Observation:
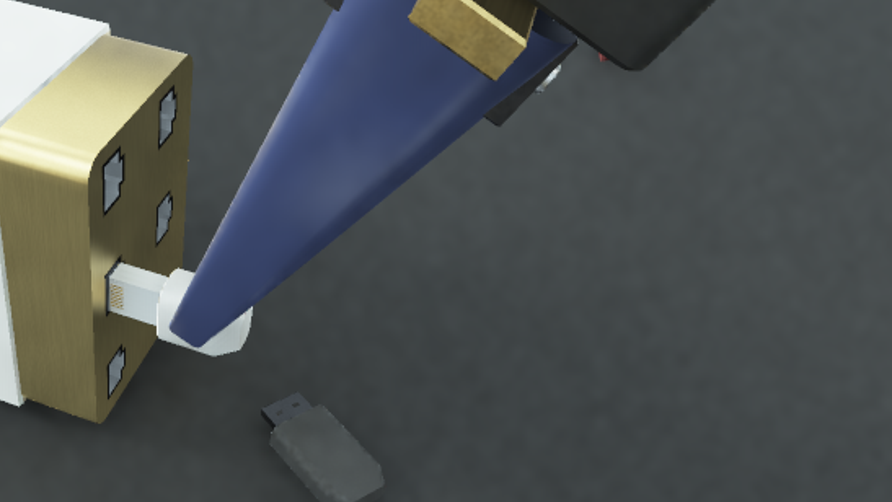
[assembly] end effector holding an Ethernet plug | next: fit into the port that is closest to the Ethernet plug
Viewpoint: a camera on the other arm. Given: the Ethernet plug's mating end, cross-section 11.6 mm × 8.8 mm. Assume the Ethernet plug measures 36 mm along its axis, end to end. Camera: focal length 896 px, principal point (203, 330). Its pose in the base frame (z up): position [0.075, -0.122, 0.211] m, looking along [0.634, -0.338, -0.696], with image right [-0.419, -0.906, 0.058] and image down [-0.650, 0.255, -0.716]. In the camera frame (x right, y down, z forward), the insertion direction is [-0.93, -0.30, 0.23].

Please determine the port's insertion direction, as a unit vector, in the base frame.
[0.73, 0.69, 0.00]
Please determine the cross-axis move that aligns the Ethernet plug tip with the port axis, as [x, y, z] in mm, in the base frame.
[0.0, 0.0, 0.0]
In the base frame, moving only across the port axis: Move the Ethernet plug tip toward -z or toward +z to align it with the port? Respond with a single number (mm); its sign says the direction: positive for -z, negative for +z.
0.0
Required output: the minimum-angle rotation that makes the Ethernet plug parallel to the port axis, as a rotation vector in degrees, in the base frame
[0, 0, 0]
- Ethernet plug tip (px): (114, 286)
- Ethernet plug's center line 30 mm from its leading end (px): (221, 320)
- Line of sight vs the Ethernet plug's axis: 70.6 degrees
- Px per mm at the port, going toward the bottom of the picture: 3.8
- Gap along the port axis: 0.3 mm
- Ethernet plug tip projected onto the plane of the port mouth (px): (113, 286)
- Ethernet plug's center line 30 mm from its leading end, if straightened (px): (221, 320)
